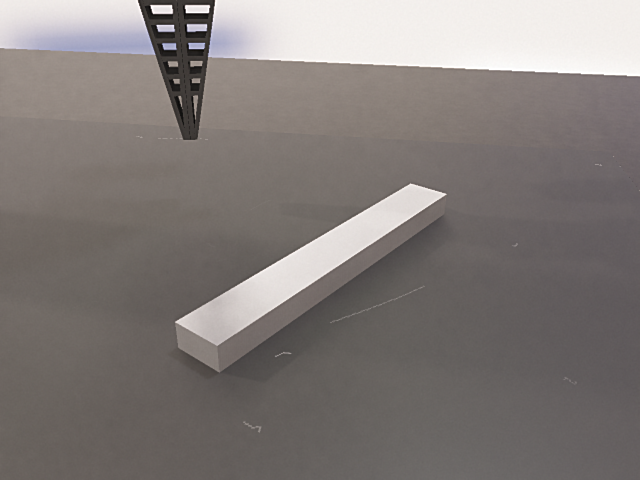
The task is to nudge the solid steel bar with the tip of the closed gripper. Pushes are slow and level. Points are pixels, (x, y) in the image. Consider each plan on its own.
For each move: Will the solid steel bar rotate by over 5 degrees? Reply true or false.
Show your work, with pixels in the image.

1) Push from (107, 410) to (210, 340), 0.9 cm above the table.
Center of mass: (336, 257)
The line of the push goes through the center of mass.
That leaves almost no lever to turn it.
Answer: false

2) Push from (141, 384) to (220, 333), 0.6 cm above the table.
Center of mass: (336, 257)
The line of the push goes through the center of mass.
That leaves almost no lever to turn it.
Answer: false
